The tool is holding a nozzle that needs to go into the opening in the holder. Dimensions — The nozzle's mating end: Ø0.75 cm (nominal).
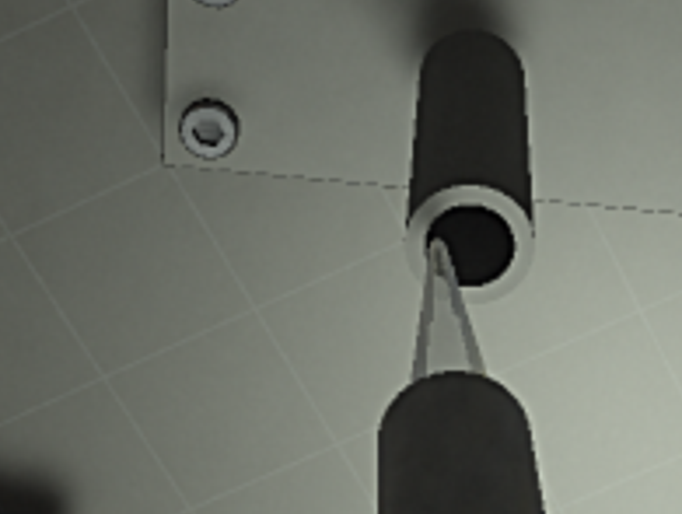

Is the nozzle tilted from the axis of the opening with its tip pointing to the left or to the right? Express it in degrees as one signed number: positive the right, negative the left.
-3
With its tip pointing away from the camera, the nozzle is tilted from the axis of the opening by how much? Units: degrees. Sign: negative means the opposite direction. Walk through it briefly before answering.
If it were straight, the nozzle would be seen about 23° from end-on
It's seen about 18° from end-on
Its rear end leans 23 - 18 = 5° nearer to the camera, so its tip points further from the camera
Final answer: +5
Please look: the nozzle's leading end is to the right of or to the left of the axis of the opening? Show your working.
Tip at (437, 247), opening at (469, 246)
Gap along the axis ≈ 0.2 mm
Pushed straight in, it lands at (437, 246)
Its miss has a component of 32.3 px to the left
Scale that way ≈ 10.63 px/mm
Offset = 32.3 / 10.63 = 3.0 mm
Final answer: left
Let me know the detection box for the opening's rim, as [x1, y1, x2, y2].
[424, 204, 515, 287]
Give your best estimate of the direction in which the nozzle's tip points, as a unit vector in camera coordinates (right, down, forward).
[-0.12, -0.35, 0.93]
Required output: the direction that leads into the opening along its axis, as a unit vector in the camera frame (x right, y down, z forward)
[-0.07, -0.43, 0.90]
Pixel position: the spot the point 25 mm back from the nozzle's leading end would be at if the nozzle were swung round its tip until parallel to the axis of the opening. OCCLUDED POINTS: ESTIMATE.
(431, 365)
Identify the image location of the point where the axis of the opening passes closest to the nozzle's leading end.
(469, 246)
